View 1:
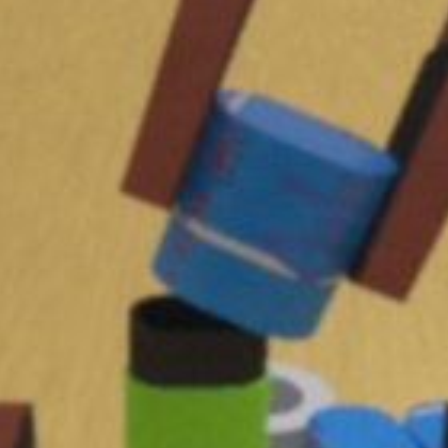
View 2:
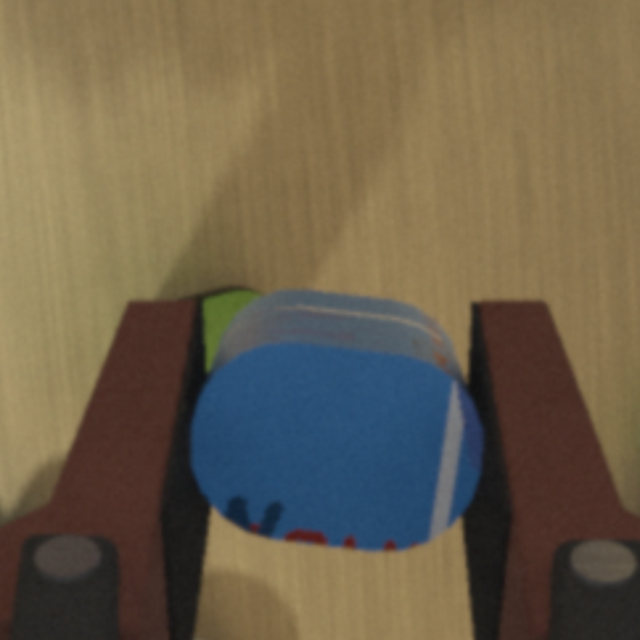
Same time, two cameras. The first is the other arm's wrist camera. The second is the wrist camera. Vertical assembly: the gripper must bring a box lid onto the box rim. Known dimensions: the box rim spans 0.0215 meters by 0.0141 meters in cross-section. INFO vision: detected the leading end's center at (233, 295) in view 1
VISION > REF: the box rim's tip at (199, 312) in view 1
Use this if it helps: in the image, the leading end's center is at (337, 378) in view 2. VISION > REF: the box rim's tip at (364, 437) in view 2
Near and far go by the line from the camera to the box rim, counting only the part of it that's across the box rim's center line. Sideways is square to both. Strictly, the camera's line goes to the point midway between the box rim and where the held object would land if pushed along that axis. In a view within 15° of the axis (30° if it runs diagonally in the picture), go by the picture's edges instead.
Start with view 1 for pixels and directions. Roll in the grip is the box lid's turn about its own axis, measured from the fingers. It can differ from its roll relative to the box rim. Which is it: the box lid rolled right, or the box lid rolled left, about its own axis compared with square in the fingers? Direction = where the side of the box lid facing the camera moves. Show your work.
Across its leading end, its midline runs from (151, 259) to (316, 332)
Square in the fingers, that would run from (149, 263) to (316, 328)
So it's rolled about 7° left
=> Left
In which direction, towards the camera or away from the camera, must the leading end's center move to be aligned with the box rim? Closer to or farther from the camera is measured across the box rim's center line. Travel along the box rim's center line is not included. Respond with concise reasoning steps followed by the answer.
View 1: leading end at (233, 295), box rim at (199, 312)
View 2: leading end at (337, 378), box rim at (364, 437)
Let g be the gap along the axis, d the offset away from view 1's camera, and s the offset to the right in view 1
s ≈ 4.9 mm
In view 1 it looks 2.4 mm out along the axis: 0.9 g + 0.43 d - 0.01 s = 2.4
In view 2 it looks -3.8 mm across the axis (down is positive): 0.78 d + 0.62 s = -3.8
Solving: g = 6.9 mm, d = -8.8 mm
=> Away
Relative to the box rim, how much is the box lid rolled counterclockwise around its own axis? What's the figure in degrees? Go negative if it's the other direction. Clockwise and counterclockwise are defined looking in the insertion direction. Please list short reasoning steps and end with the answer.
Across its leading end, its midline runs from (151, 259) to (316, 332)
Matched to the box rim, that would run from (149, 270) to (315, 320)
So it's rolled about 19° clockwise
=> -19
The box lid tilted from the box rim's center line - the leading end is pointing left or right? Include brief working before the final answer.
Leading end at (233, 295)
20 mm back along its center line: (290, 167)
If it were straight, that would be at (239, 159)
The difference has a component of 51.0 px right
At about 7.55 px/mm, that's 51.0 / 7.55 = 6.8 mm
Its tail end leans asin(6.8 / 20) = 20° that way, so its leading end points left
=> Left
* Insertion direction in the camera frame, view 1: [0.03, 0.85, 0.53]
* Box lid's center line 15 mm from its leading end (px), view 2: (336, 417)
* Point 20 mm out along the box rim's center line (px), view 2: (435, 481)
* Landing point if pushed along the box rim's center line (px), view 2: (316, 367)
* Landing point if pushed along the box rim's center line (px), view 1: (231, 339)
